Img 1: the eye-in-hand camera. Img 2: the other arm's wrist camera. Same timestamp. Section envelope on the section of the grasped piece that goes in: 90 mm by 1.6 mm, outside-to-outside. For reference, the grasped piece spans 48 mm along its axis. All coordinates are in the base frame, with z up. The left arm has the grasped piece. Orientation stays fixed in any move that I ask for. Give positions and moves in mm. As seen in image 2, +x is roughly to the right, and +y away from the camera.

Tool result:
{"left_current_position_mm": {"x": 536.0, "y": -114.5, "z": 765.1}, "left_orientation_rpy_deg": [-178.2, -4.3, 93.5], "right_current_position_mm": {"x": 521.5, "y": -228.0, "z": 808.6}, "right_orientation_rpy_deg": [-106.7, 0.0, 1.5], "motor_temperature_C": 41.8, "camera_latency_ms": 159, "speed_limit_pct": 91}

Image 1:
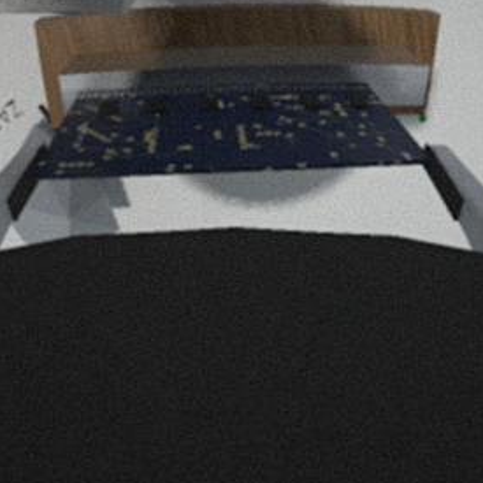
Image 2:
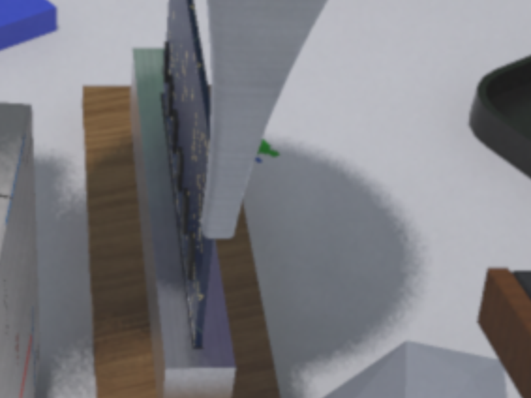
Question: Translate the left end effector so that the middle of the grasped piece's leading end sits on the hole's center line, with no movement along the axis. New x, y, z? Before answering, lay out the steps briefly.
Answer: Now at {"x": 536.0, "y": -114.5, "z": 765.1}
Move by {"x": -0.2, "y": 0.0, "z": 0.0}
x: 536.0 - 0.2 = 535.8
y: -114.5 + 0.0 = -114.5
z: 765.1 + 0.0 = 765.1
Answer: {"x": 535.8, "y": -114.5, "z": 765.1}

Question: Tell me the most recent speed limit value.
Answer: 91%
